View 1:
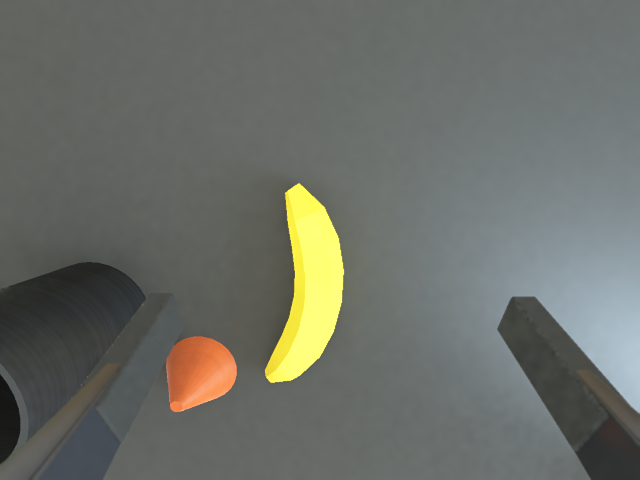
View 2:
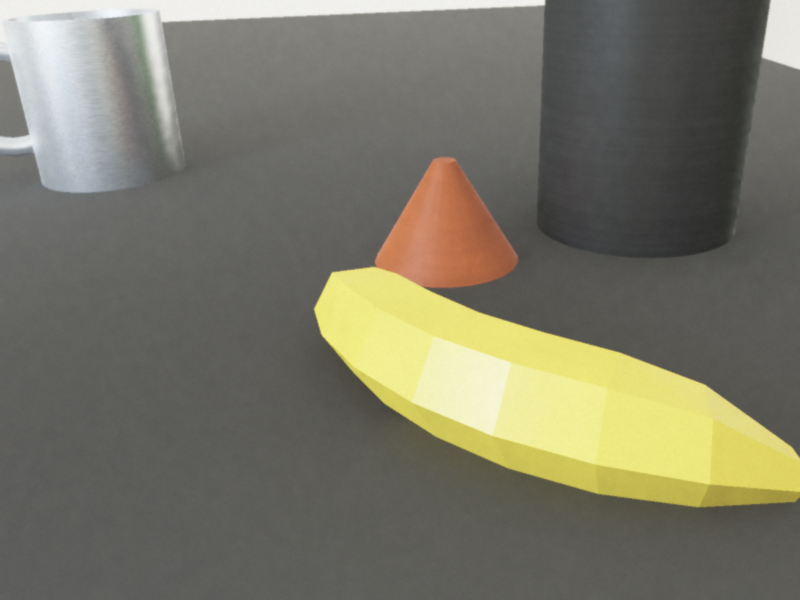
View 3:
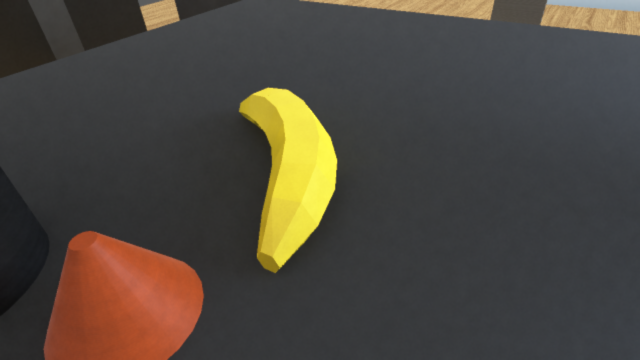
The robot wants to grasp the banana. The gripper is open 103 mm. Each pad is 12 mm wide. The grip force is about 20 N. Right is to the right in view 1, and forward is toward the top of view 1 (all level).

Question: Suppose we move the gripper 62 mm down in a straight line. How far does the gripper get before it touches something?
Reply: All the way
